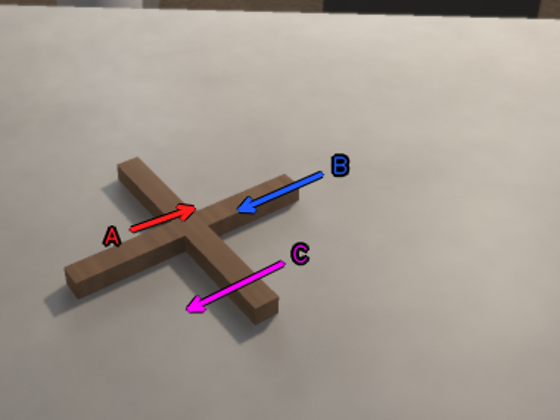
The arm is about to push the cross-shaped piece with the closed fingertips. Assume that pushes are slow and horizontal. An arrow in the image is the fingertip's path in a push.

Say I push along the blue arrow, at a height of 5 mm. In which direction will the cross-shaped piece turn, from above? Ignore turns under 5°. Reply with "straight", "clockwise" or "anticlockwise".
straight
